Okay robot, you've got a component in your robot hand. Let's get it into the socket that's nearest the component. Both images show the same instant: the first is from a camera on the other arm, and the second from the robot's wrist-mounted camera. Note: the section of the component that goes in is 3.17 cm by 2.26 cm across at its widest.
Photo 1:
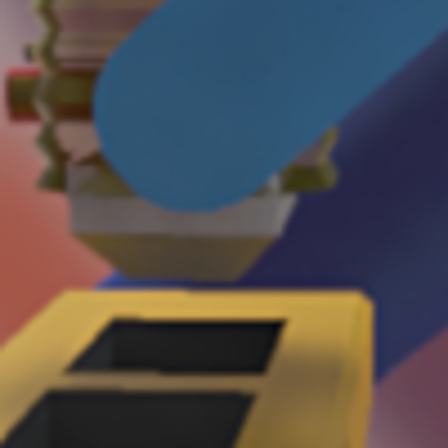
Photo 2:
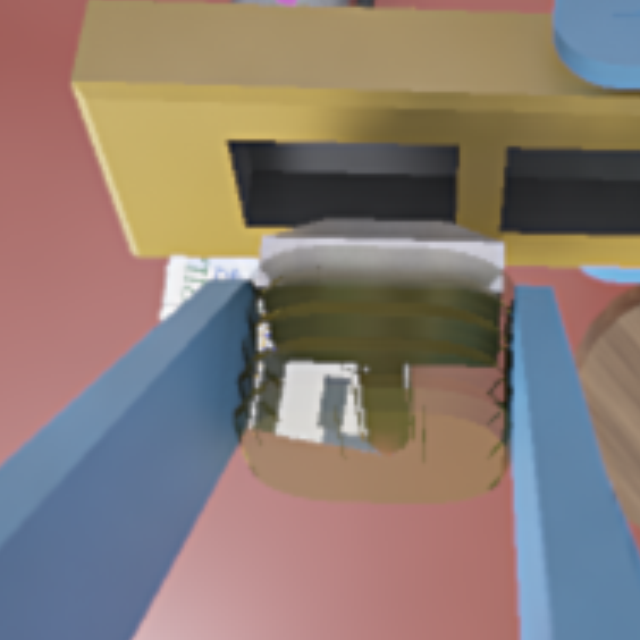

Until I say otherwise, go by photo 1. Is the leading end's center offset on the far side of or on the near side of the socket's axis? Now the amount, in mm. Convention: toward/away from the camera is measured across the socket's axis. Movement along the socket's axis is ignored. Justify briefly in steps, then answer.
Photo 1: leading end at (191,269), socket at (182,344)
Photo 2: leading end at (389,243), socket at (347,188)
Let g be the gap along the axis, d the offset away from photo 1's camera, and s the offset to the right in photo 1
s ≈ 1.2 mm
In photo 1 it looks 8.7 mm out along the axis: 0.98 g + 0.21 d = 8.7
In photo 2 it looks 6.5 mm across the axis (right is positive): -0.97 d - 0.23 s = 6.5
Solving: g = 10.4 mm, d = -7.0 mm
So: near side, 7.0 mm
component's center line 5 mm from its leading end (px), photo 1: (190,226)
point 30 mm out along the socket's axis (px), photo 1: (178,95)
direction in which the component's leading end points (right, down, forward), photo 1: [0.01, 0.98, 0.19]
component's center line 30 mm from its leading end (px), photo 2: (376,441)
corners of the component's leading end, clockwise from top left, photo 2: (327,219), (448,222), (449,265), (333,262)
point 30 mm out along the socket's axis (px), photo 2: (333,374)
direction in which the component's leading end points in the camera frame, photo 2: [0.01, -0.84, 0.54]
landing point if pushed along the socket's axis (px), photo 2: (392,181)
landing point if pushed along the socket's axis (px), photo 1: (192,356)

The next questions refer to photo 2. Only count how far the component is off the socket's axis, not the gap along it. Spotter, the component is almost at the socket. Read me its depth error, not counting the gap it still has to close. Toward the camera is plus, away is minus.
+2.6 mm

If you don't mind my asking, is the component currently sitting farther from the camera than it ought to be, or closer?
closer
